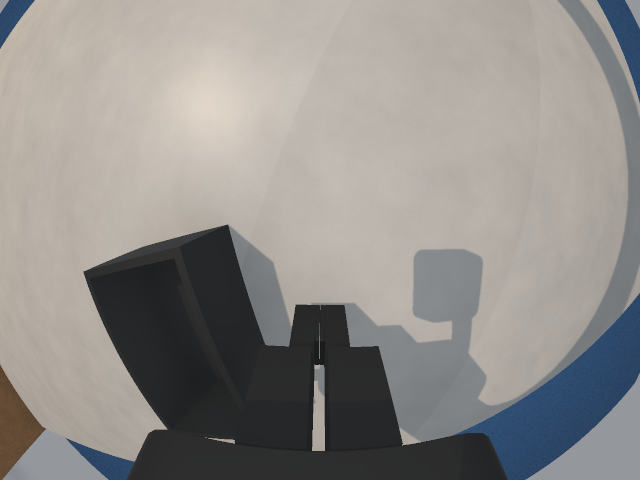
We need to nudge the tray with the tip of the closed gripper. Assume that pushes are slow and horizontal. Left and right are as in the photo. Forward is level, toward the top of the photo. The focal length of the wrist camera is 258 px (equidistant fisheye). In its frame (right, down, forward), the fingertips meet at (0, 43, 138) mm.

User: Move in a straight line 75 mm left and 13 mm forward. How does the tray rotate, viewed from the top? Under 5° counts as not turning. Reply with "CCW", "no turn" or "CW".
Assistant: CCW
